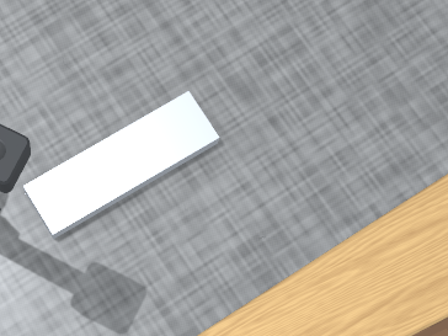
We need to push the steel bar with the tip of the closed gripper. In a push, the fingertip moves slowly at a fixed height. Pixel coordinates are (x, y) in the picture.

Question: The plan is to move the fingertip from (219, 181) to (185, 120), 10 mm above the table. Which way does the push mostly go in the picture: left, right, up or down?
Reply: up

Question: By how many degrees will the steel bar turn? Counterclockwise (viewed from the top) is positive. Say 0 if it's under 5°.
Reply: 26
